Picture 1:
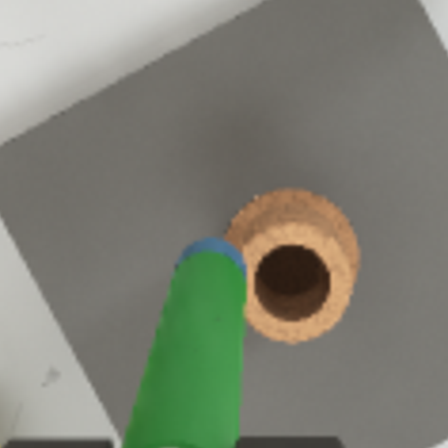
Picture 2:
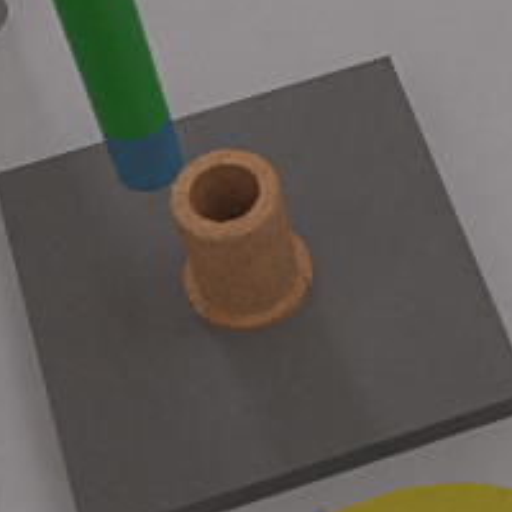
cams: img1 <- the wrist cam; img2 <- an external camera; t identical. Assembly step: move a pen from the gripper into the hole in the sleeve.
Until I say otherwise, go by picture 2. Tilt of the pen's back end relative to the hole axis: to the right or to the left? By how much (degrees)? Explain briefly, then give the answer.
Leading end at (151, 168)
30 mm back along its center line: (101, 22)
If it were straight, that would be at (100, 22)
The difference has a component of 0.7 px to the right
At about 8.42 px/mm, that's 0.7 / 8.42 = 0.1 mm
Its back end leans asin(0.1 / 30) = 0° that way
=> 0°
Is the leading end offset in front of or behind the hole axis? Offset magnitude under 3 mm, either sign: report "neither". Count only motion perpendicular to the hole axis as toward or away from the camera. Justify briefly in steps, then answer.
Leading end at (151, 168), hole at (224, 192)
Gap along the axis ≈ 19.8 mm
Pushed straight in, it lands at (178, 248)
Its miss has a component of 40.1 px toward the viewer
Scale that way ≈ 5.57 px/mm
Offset = 40.1 / 5.57 = 7.2 mm
=> In front
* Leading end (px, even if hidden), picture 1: (211, 273)
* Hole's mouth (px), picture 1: (292, 282)
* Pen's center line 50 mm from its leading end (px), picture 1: (197, 351)
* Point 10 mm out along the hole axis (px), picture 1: (293, 295)
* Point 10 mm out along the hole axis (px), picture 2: (212, 152)
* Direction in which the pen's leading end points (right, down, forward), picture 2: [0.05, 0.51, 0.86]
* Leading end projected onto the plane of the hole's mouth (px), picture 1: (215, 250)
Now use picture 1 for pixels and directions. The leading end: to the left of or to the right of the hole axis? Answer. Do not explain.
Left
